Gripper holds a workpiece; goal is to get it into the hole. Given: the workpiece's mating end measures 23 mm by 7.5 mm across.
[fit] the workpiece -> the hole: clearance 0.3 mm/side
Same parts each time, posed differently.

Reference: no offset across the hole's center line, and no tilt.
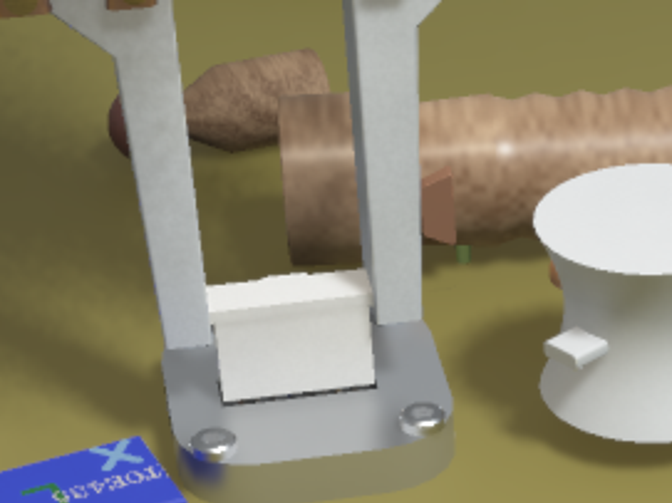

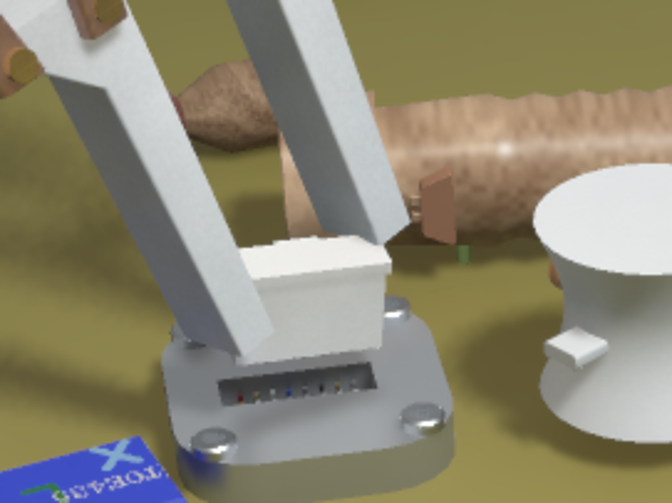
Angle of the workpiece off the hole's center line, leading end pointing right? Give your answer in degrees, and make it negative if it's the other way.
-6
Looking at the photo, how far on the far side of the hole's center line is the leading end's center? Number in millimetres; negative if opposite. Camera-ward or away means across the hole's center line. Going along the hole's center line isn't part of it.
+2.6
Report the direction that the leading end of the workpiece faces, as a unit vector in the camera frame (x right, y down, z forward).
[-0.12, 0.73, 0.68]
